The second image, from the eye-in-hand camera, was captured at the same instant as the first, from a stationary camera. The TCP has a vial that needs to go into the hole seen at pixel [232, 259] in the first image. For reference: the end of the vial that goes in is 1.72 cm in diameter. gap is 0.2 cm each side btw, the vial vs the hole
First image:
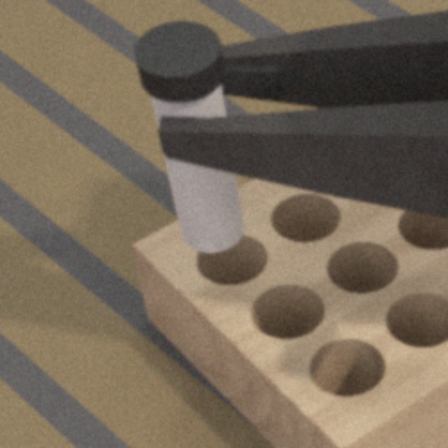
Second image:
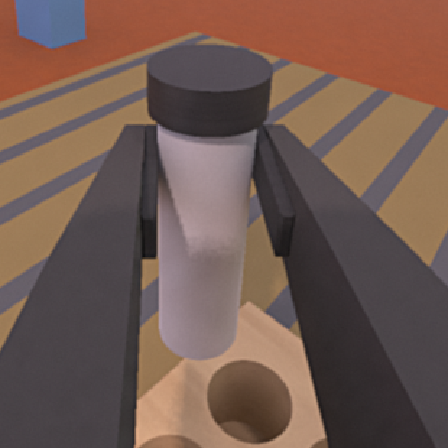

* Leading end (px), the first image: [213, 231]
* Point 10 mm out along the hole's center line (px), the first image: [228, 234]
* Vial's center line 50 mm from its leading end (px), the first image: [185, 89]
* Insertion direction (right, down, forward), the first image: [-0.02, 0.62, 0.79]
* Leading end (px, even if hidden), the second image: [198, 328]
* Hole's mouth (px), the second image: [249, 398]
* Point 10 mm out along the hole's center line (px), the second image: [254, 373]
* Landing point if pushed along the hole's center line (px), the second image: [191, 397]
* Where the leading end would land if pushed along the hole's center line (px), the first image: [223, 294]
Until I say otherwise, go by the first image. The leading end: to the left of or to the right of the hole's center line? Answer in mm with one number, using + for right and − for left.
-4.0
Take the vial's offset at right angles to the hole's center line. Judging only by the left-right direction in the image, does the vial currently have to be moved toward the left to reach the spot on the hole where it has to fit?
No
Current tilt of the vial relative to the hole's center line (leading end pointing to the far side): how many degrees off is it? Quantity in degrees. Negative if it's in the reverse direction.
2
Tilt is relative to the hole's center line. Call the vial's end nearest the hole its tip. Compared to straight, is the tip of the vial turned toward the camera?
No
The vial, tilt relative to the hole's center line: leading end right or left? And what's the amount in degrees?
Right, 1°
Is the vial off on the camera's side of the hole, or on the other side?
the camera's side
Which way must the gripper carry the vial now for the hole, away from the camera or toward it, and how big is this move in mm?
Away from the camera, 13.8 mm.
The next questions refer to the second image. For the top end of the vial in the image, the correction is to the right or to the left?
right
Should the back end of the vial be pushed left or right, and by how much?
Right, 2°
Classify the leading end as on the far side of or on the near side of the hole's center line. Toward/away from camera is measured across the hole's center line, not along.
Near side
